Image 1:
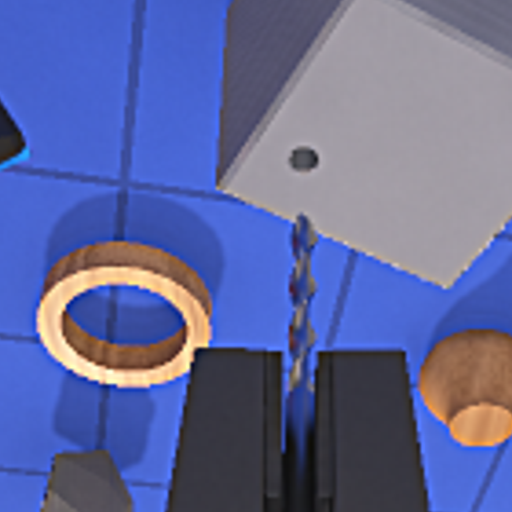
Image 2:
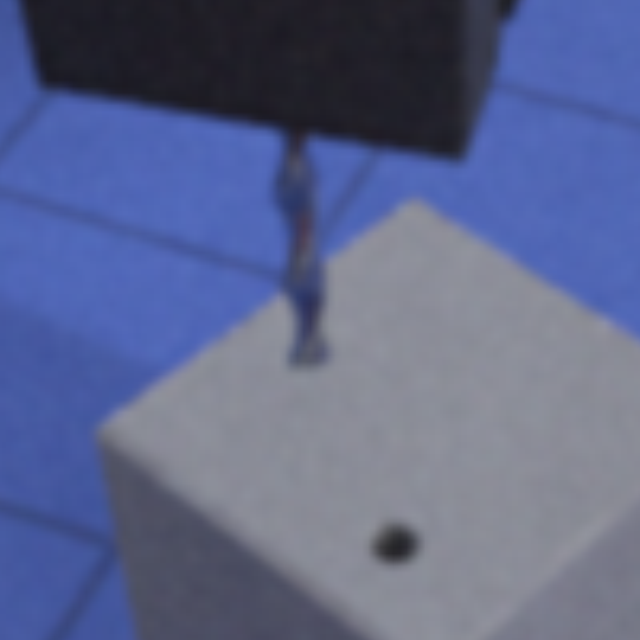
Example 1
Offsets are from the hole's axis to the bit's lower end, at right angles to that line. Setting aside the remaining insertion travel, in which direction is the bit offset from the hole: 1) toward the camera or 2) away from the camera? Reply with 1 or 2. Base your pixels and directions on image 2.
2
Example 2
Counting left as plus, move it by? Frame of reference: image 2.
-5.5 mm
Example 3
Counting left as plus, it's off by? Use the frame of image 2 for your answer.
5.5 mm
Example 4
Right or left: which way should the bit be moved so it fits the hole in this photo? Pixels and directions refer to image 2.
right
